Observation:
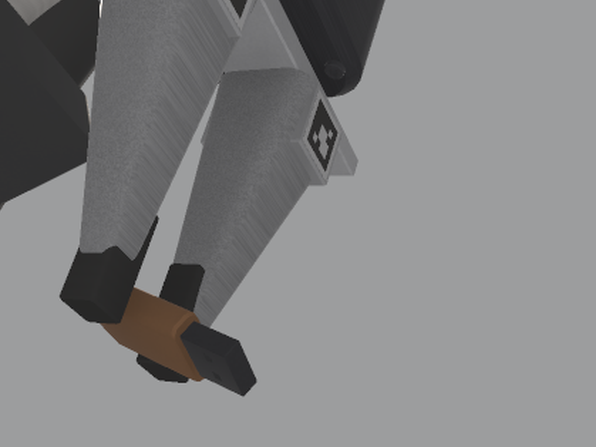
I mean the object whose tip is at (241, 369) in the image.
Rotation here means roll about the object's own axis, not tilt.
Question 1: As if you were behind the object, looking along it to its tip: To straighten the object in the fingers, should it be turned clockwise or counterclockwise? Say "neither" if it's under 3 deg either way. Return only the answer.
clockwise

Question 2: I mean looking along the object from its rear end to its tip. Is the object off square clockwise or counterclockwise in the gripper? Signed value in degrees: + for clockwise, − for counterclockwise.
-15

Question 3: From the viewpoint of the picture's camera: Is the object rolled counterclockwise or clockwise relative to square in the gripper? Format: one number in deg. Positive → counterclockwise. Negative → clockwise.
-15
